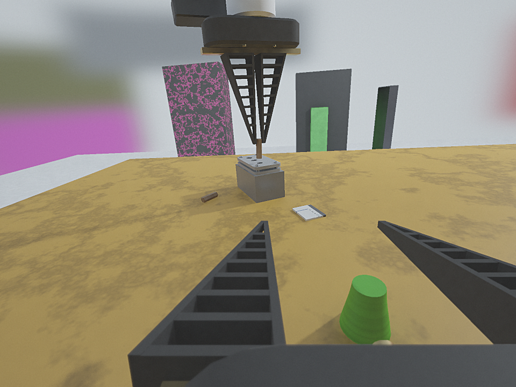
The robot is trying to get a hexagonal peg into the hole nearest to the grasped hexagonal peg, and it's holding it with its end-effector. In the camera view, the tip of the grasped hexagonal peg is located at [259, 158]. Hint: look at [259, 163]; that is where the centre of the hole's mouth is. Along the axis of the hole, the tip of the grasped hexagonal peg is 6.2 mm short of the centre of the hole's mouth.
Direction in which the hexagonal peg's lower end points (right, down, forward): [0.03, 0.93, 0.36]

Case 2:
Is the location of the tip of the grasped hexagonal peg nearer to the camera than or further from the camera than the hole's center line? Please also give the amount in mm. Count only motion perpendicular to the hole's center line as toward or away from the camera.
Hard to tell from this view: somewhere between 15.0 mm nearer and 7.0 mm further. A closer look or another angle would help.

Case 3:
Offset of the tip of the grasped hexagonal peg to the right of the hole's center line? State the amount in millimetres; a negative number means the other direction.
0.0
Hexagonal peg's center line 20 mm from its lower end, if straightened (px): [258, 142]

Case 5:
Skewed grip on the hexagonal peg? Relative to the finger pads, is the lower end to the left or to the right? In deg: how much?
Left, 2°

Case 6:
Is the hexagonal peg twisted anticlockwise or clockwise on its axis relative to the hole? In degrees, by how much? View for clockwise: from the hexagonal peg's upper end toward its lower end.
Unclear from this view: somewhere between 32° clockwise and 41° anticlockwise. I'd look again from closer, or from another side.
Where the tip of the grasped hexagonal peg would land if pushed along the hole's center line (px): [259, 163]

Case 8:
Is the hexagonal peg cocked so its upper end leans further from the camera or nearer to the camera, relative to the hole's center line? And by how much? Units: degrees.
Can't tell exactly from this view: somewhere between 14° nearer and 24° further. I'd look again from closer, or from another side.
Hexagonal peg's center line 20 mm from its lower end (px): [258, 142]

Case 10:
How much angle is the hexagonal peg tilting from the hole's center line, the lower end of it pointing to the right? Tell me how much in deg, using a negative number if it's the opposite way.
-2
